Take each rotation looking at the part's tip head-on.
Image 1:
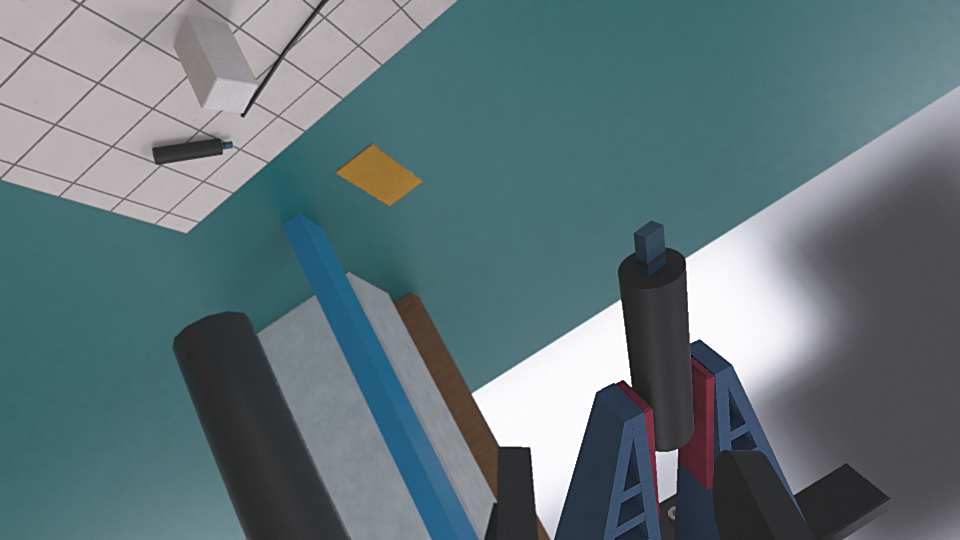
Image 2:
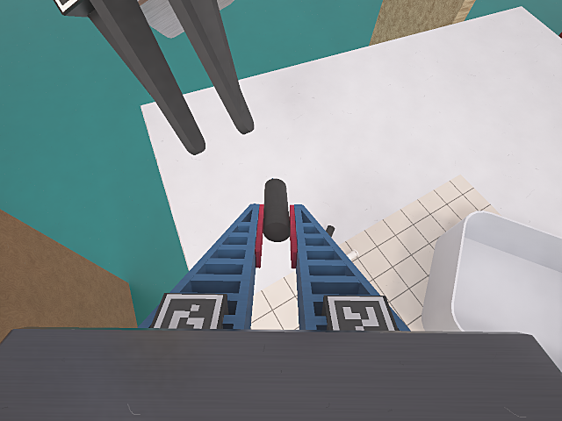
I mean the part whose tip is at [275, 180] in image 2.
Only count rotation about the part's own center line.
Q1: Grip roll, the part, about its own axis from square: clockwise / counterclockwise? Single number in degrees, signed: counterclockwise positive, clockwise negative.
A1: 13

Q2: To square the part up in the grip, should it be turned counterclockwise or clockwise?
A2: Clockwise

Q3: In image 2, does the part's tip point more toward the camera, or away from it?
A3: Away
